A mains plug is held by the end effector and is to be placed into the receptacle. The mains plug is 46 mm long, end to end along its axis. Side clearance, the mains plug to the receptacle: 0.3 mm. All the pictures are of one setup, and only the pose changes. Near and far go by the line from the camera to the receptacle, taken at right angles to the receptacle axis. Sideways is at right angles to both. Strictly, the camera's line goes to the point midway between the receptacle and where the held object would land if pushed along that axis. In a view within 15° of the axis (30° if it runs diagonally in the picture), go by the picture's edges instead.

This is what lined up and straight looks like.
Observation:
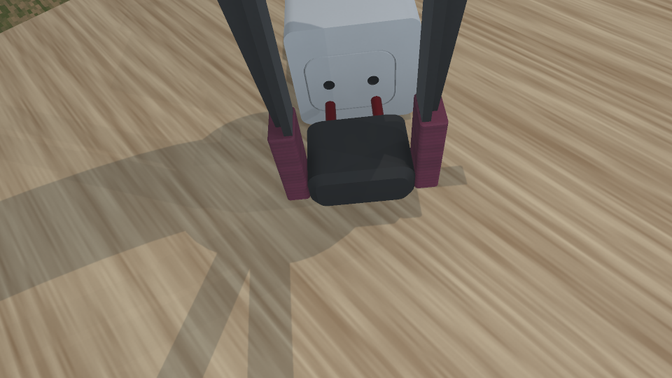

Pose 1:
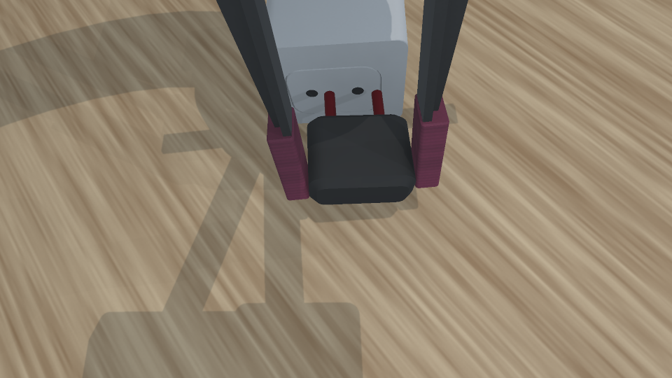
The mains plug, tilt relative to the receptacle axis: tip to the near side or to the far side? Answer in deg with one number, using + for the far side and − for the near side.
3

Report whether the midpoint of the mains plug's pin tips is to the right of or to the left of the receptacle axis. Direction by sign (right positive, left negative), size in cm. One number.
0.7

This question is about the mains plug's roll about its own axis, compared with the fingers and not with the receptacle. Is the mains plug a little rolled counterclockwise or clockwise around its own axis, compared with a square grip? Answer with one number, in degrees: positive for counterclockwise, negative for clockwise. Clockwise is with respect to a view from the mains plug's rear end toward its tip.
-7

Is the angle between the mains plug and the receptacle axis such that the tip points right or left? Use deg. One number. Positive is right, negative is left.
-3

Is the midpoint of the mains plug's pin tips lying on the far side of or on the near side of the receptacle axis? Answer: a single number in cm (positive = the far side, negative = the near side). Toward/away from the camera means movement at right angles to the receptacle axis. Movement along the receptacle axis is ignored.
-0.4

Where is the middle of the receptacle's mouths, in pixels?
(334, 92)

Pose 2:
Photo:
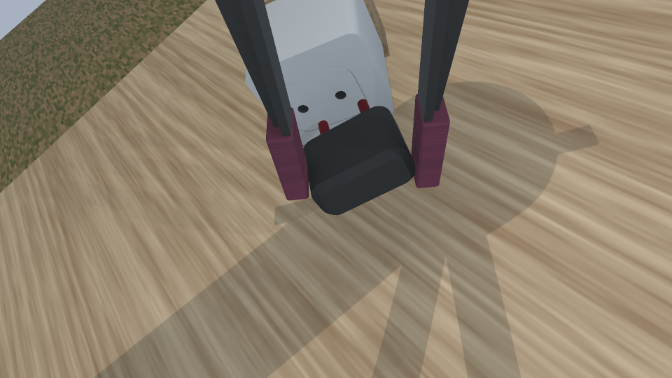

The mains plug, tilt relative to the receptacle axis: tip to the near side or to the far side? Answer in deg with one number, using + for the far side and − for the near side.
10

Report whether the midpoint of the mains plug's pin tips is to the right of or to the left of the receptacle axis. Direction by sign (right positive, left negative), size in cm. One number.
0.9

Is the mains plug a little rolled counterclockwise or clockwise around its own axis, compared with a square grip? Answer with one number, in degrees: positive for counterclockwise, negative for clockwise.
22

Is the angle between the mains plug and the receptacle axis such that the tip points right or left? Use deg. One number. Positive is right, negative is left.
-7

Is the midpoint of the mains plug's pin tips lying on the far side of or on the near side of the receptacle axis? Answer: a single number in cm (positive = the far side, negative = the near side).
-0.6

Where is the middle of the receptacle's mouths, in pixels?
(321, 102)

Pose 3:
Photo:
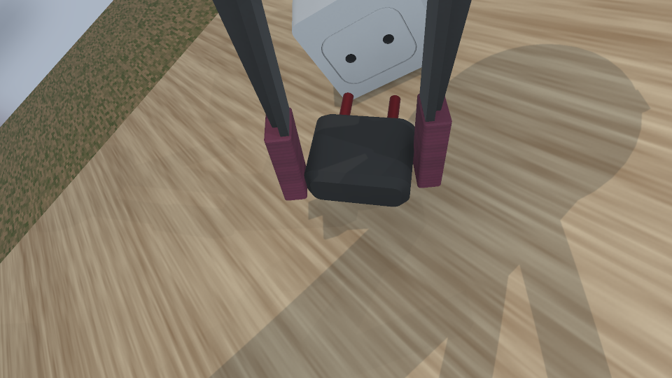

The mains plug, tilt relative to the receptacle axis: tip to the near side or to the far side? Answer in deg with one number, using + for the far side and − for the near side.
-3

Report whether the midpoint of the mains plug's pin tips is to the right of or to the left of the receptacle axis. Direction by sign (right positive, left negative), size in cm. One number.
-0.2

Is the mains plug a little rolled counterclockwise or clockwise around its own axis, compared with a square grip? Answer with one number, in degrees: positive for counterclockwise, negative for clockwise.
1

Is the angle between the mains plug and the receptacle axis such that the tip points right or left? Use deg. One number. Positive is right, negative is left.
13

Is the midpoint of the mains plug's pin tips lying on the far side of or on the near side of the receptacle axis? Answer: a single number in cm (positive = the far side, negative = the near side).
-0.1

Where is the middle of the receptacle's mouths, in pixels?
(369, 49)

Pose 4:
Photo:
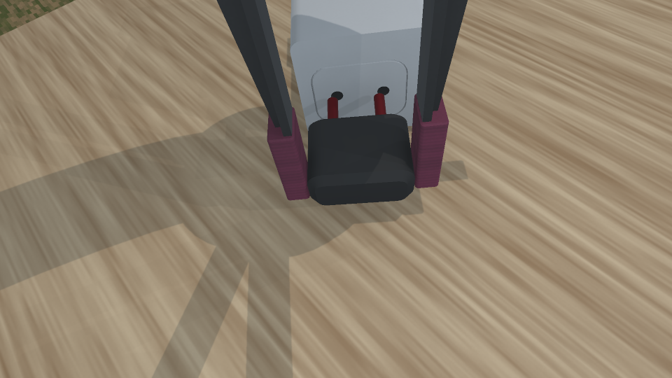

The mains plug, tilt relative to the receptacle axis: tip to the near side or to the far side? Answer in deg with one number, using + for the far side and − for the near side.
-3

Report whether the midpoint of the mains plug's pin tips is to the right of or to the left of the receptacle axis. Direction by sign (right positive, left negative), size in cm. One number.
-0.2

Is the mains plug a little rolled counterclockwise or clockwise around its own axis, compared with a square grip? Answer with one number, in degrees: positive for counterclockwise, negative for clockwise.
0

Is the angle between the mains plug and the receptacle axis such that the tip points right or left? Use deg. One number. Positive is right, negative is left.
2

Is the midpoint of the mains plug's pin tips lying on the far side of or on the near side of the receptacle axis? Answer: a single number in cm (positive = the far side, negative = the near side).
0.1

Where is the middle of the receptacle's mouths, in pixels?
(360, 93)

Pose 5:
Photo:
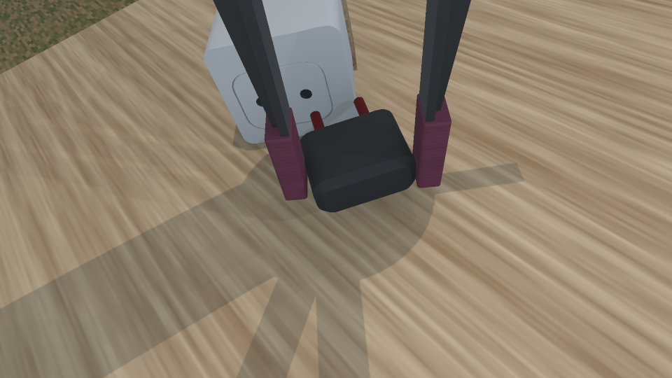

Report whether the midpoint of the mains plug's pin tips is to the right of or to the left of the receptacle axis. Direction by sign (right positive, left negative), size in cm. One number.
2.2

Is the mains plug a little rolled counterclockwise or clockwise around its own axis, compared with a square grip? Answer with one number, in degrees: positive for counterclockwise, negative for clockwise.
5

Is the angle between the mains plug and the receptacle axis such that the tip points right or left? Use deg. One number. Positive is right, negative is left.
-12

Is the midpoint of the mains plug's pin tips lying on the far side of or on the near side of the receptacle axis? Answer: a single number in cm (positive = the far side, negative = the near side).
0.1

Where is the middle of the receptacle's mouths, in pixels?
(283, 98)

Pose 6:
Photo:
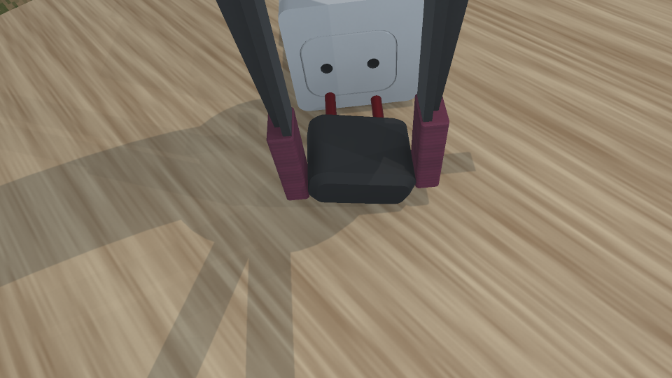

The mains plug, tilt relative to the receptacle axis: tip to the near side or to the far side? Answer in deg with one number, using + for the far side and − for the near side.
-5

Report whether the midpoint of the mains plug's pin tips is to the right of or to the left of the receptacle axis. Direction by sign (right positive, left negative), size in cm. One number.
0.0

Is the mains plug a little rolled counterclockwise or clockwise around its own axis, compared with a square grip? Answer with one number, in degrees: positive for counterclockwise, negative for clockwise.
-14

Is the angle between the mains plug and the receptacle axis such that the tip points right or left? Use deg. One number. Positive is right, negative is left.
0

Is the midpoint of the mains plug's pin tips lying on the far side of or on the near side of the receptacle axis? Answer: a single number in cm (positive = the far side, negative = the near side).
0.7

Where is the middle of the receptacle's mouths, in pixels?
(349, 66)

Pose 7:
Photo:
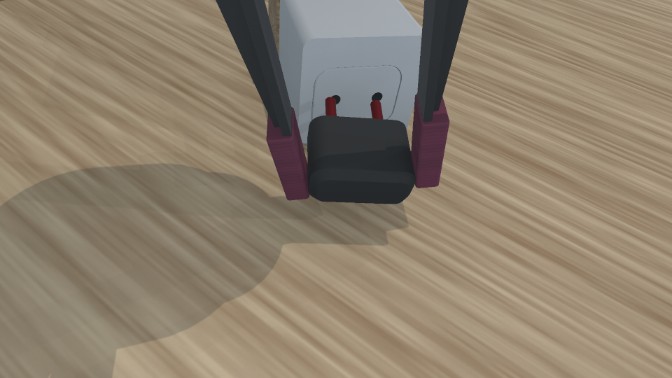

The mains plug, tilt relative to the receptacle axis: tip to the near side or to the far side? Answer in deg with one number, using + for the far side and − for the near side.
-2

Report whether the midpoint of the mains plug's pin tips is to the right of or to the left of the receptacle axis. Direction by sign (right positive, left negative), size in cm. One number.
-0.2

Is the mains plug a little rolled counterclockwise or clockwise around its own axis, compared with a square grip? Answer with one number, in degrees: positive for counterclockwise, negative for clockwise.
-14

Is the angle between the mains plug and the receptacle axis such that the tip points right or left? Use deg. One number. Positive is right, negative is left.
14

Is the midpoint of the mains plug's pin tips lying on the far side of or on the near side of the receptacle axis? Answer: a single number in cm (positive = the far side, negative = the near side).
-0.3

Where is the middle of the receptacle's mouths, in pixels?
(356, 98)
